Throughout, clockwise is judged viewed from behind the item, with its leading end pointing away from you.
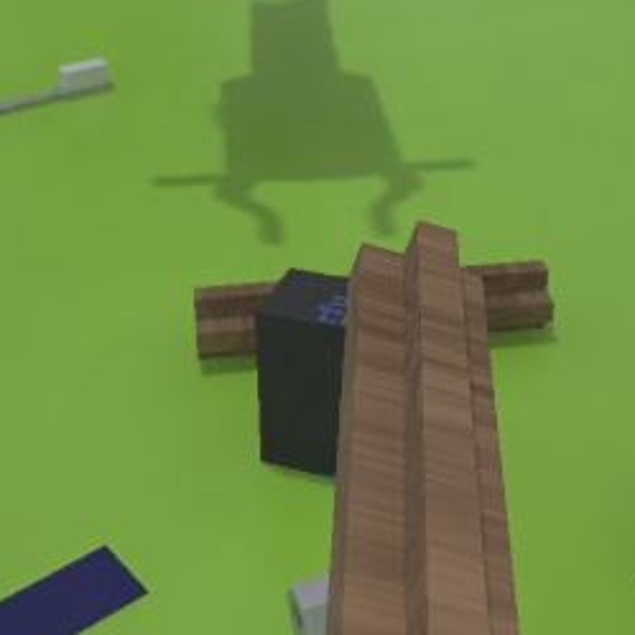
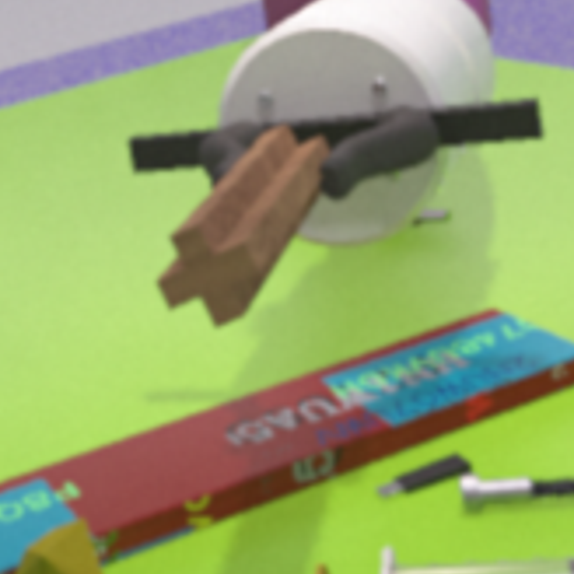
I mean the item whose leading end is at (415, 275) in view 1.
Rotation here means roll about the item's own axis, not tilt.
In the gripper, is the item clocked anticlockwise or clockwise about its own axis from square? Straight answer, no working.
Clockwise
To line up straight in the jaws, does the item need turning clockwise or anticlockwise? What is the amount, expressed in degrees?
18° anticlockwise
